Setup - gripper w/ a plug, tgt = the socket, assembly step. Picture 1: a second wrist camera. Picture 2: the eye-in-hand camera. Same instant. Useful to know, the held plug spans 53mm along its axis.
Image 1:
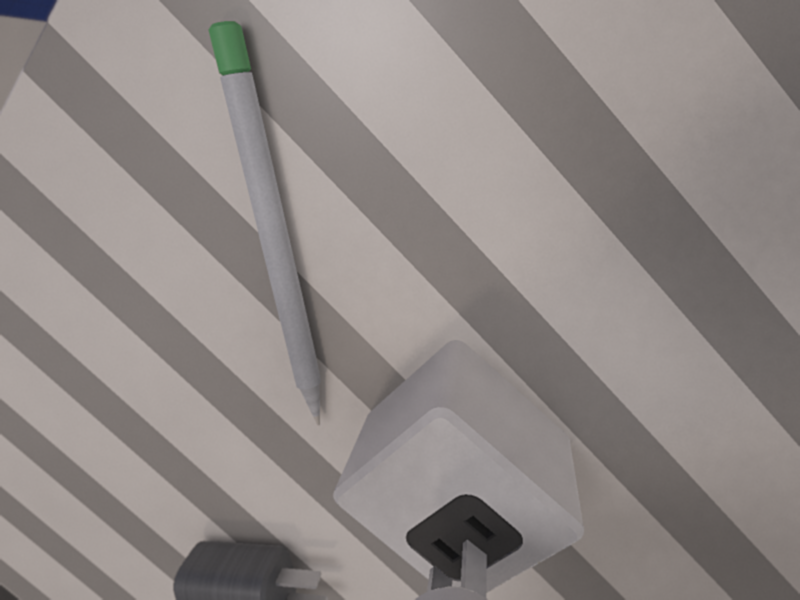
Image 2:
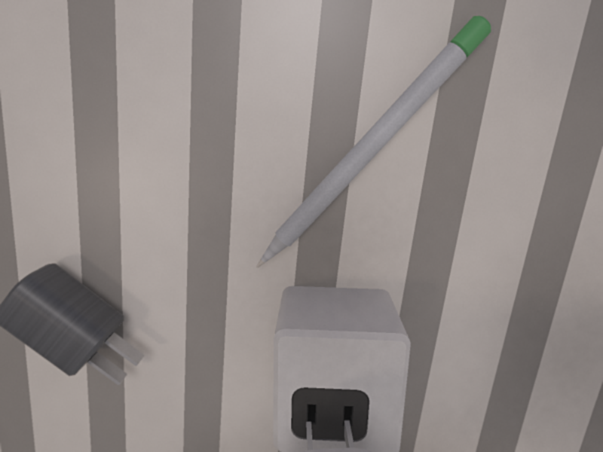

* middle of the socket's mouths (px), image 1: (462, 539)
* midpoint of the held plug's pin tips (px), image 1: (457, 560)
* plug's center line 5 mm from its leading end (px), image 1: (456, 577)
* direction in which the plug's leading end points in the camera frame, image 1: [0.17, -0.34, 0.93]
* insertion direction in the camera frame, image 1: [0.21, -0.37, 0.90]
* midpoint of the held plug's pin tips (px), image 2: (327, 428)
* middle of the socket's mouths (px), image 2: (329, 415)
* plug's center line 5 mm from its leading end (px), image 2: (329, 440)
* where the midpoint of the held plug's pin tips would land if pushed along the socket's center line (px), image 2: (327, 414)
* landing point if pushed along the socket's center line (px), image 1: (460, 541)
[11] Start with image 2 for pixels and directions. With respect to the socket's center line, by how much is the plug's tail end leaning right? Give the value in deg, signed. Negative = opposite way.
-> 3
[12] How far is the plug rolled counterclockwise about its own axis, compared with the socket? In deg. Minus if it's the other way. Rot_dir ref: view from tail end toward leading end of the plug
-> 2
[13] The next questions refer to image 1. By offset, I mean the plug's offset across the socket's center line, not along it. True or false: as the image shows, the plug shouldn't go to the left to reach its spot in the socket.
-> True
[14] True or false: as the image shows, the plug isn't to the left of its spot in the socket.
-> False
